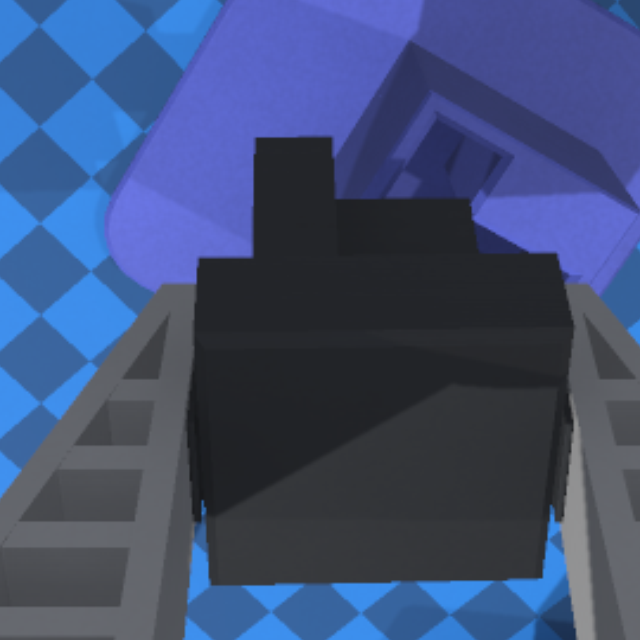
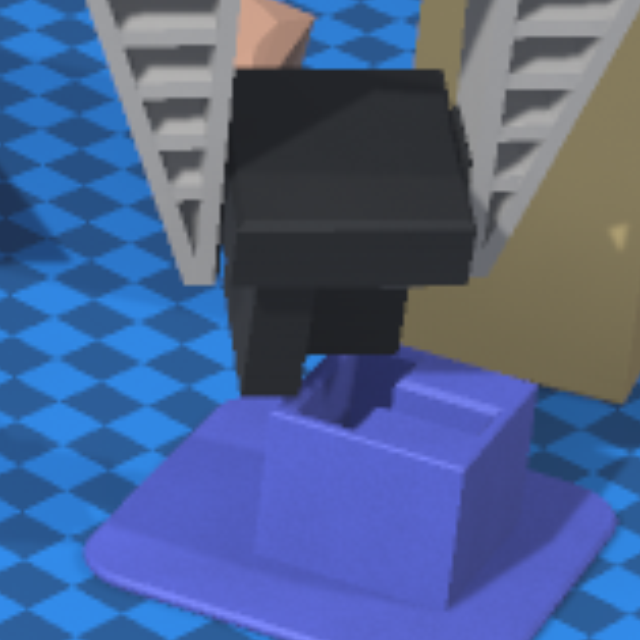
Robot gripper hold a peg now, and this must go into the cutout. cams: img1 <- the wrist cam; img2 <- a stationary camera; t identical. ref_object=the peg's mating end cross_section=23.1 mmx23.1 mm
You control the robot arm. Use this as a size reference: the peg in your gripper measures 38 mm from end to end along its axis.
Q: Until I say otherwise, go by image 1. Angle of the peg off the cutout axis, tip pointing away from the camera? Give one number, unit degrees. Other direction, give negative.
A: -15.2
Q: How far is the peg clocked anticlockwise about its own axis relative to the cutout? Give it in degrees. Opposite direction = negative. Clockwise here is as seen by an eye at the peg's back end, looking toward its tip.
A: 31.6
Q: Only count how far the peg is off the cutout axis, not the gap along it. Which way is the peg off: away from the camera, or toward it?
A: toward
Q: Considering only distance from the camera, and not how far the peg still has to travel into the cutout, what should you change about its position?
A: Move it farther from the camera
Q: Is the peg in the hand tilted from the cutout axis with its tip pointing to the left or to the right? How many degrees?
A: 6.0° right
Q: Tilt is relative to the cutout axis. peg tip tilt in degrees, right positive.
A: 6.0
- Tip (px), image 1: (362,216)
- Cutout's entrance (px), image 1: (469,256)
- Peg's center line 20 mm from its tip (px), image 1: (370,337)
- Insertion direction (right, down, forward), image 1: [-0.06, -0.35, 0.94]
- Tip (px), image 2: (312,344)
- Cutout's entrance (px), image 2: (405,397)
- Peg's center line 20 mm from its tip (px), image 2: (328,241)
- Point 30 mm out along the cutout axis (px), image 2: (428,205)
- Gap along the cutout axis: 4 mm
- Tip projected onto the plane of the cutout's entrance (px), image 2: (309,371)
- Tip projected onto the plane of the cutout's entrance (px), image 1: (359,203)
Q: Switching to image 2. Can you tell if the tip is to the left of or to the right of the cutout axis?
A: Left
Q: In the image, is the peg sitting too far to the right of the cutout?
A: No
